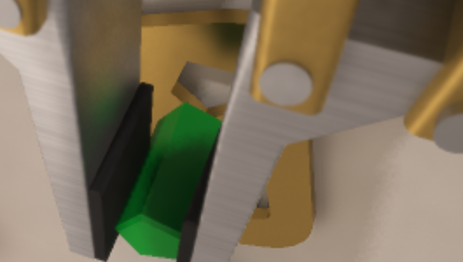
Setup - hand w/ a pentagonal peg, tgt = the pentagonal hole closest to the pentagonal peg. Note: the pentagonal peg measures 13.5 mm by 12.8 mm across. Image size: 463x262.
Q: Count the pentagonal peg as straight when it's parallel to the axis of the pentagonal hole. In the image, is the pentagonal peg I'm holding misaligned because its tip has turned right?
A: No
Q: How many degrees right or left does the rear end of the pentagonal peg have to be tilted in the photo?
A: 1.5° left.
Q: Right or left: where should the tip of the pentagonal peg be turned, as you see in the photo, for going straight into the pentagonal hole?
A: right
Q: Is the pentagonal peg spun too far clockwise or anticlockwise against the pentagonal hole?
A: clockwise
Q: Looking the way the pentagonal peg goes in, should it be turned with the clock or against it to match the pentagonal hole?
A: Against it
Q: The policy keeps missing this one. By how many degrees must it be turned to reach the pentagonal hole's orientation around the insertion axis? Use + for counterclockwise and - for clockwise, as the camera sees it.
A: 19.6°
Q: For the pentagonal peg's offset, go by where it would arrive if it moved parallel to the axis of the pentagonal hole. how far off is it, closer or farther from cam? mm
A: closer, 4 mm
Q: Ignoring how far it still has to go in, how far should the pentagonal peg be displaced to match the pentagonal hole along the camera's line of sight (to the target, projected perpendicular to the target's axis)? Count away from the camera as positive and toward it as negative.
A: +4 mm
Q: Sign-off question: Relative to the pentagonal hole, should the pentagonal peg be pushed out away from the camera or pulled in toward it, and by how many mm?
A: Out away from the camera, 4 mm
